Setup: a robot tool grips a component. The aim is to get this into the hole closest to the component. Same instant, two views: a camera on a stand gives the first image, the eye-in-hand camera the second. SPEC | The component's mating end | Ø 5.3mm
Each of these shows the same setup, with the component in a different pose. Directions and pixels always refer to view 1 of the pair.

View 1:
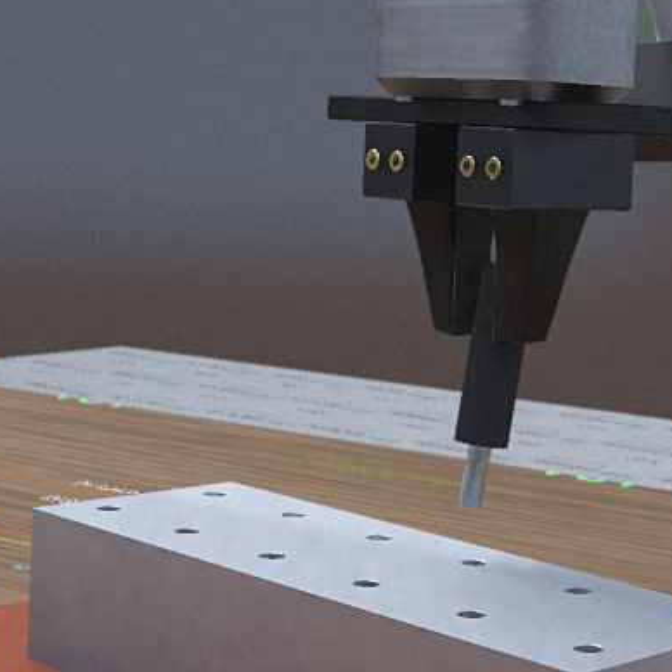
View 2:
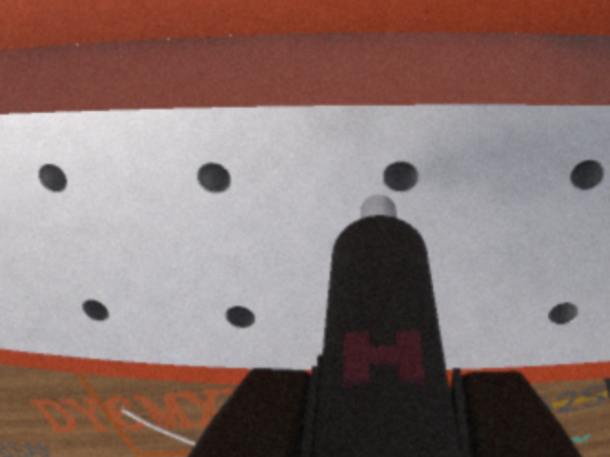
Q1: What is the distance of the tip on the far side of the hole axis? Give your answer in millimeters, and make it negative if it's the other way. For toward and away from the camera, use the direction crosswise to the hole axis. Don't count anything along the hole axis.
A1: 3.5
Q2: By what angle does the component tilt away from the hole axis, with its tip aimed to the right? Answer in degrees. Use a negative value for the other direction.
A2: -7
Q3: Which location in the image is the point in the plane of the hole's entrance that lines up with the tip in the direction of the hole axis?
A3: (467, 558)
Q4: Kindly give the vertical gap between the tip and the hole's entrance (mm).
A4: 12.0 mm

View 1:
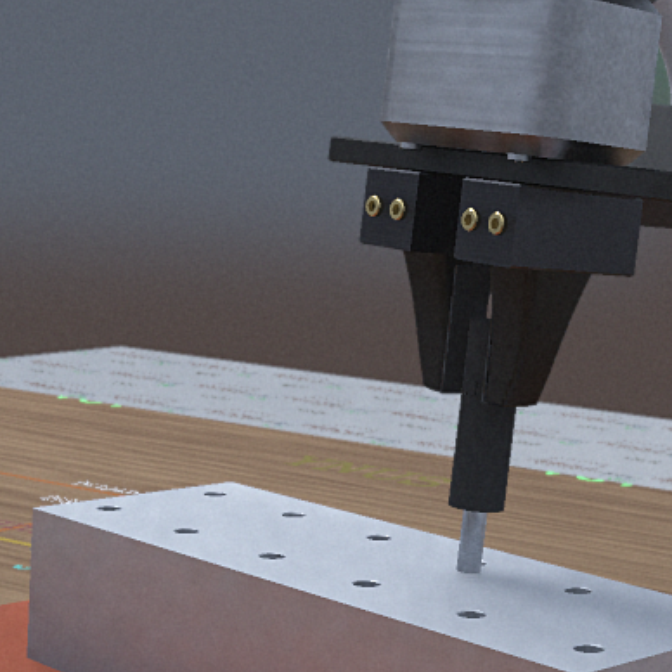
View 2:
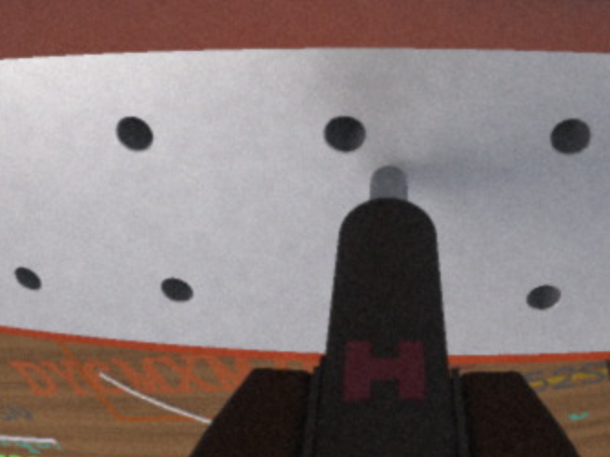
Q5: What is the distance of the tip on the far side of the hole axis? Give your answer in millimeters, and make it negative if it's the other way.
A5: -9.4
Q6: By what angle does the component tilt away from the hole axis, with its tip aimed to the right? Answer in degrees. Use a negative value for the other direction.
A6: -4
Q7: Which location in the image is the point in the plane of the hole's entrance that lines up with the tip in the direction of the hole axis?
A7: (468, 572)
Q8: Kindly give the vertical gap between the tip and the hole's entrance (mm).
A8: 0.3 mm
